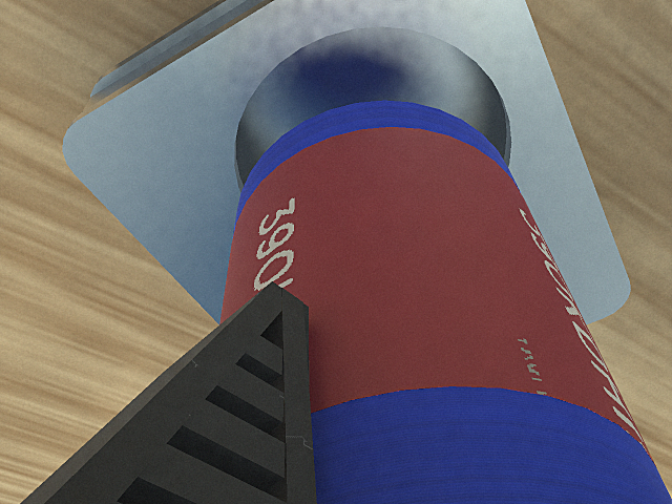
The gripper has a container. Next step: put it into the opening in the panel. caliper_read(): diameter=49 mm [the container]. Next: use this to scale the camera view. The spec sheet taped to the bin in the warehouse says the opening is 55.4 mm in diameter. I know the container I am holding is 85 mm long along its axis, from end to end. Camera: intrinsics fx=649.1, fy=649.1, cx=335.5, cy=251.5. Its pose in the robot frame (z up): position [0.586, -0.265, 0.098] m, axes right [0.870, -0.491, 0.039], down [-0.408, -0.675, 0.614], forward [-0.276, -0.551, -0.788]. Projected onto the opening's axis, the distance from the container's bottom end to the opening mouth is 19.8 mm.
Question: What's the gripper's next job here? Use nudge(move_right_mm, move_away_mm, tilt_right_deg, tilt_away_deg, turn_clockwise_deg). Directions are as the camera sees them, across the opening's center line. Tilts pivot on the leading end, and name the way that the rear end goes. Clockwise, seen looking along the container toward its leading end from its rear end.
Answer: nudge(1.2, -0.4, 0, 0, 0)
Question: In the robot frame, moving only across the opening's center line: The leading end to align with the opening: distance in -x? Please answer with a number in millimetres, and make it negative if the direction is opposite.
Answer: -1.3
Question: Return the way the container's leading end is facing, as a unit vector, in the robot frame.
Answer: [0.00, -0.01, -1.00]
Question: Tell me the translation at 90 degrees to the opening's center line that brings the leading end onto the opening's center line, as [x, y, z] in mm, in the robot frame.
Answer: [1.3, 0.0, 0.0]
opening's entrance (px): x=373, y=164
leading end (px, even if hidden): x=375, y=224
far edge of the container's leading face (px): x=390, y=315
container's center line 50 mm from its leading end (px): x=413, y=471
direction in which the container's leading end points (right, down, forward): [-0.04, -0.61, 0.79]
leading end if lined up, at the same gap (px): x=382, y=221
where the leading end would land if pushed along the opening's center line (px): x=367, y=167
